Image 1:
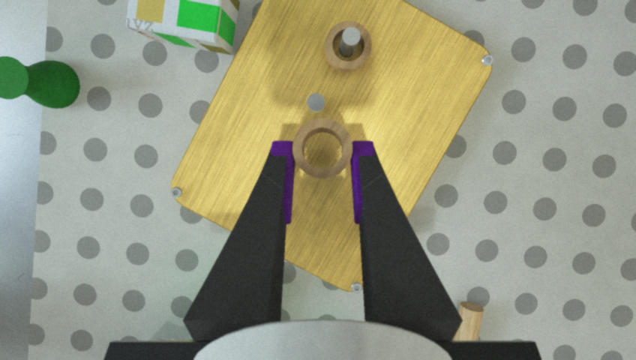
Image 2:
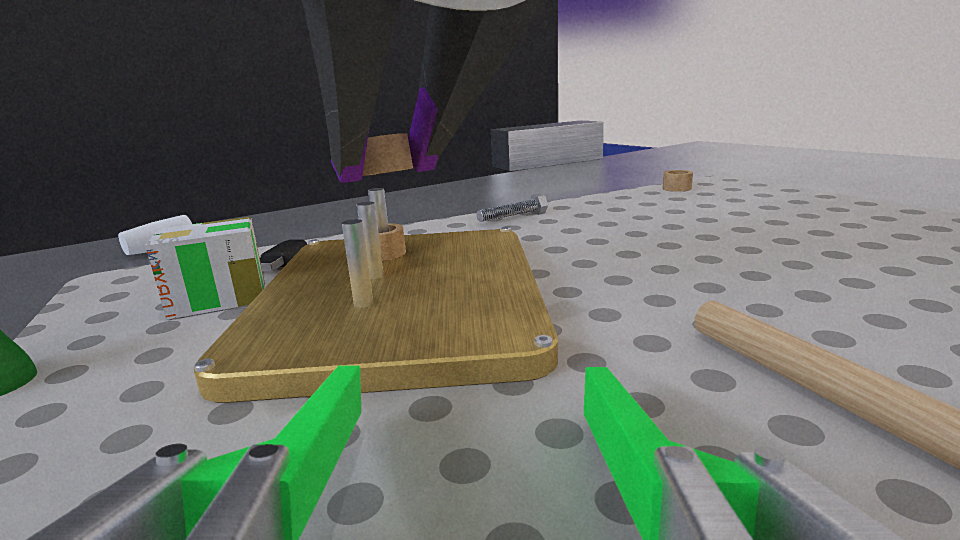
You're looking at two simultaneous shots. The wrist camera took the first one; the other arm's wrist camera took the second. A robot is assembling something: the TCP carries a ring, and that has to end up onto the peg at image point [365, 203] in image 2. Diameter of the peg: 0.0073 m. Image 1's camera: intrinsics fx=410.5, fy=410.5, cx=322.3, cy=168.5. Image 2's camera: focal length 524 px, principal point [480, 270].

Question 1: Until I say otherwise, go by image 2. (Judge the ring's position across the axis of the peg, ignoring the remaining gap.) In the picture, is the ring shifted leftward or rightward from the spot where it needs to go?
It's shifted rightward.
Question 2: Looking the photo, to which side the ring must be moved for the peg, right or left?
Left
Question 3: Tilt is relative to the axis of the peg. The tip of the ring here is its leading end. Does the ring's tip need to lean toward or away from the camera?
It needs to lean away from the camera.
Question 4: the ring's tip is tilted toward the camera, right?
yes
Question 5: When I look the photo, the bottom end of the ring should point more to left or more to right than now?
left
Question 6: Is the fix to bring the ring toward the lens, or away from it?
Away from the lens, 17.3 mm.
